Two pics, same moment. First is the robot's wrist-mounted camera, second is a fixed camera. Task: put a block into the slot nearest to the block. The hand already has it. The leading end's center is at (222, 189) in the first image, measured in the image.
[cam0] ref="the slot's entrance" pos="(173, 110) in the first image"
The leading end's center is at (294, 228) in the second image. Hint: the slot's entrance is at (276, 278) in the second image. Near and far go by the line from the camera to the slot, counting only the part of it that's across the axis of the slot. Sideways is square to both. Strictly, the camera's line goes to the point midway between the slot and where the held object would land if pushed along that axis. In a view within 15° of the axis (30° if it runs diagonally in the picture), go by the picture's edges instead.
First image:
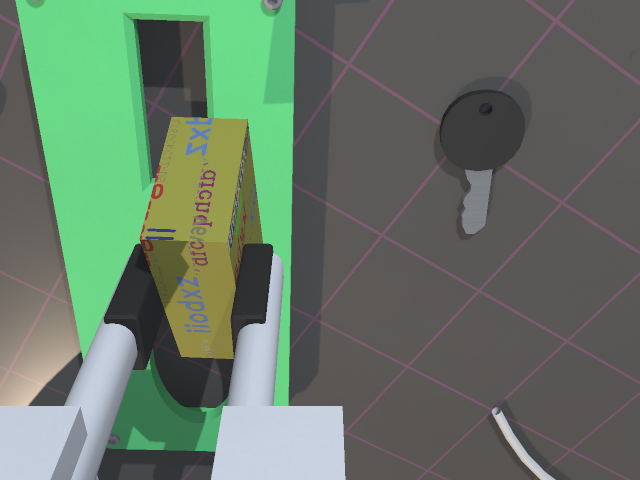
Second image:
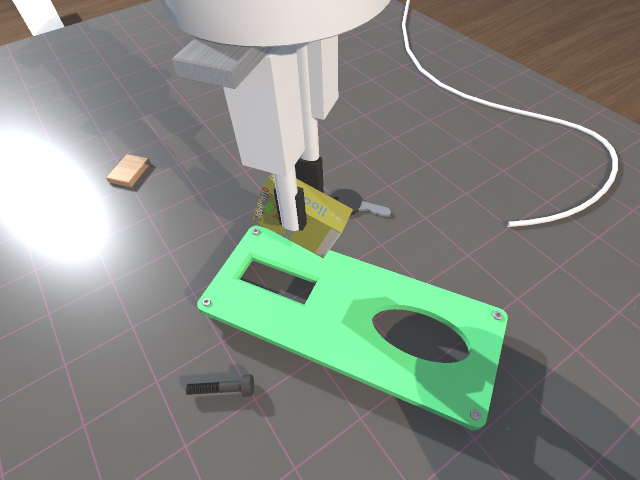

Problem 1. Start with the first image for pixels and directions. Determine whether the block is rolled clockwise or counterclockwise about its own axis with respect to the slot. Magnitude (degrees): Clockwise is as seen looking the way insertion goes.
Counterclockwise, 2 deg
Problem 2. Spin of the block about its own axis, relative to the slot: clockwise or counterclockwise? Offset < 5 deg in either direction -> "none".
none
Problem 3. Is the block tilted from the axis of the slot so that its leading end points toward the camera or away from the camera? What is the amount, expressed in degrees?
Toward, 21 deg
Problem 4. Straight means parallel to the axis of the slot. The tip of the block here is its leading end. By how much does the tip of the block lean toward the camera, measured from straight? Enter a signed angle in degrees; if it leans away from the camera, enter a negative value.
21°
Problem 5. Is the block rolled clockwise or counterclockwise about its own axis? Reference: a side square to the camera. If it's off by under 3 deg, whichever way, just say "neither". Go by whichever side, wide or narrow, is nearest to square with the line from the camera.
Counterclockwise
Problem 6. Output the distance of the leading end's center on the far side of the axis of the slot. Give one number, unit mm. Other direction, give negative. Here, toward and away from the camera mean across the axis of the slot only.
0.1
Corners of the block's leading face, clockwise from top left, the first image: (171, 116), (247, 118), (263, 248), (202, 245)
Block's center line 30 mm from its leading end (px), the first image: (203, 297)
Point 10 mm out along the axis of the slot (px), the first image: (166, 124)
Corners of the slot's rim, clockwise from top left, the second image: (251, 255), (316, 279), (304, 303), (236, 276)
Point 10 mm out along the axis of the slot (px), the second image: (274, 269)
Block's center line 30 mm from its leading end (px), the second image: (307, 202)
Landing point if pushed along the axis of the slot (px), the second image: (298, 261)
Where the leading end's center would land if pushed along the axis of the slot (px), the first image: (236, 135)
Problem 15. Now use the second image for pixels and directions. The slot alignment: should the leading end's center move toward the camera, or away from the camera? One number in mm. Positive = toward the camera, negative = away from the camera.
9.6
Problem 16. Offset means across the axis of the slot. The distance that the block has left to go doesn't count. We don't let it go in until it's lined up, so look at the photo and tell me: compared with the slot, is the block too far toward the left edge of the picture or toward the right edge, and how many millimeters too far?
Toward the right edge, 15.4 mm
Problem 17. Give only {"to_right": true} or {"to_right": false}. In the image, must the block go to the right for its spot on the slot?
{"to_right": false}
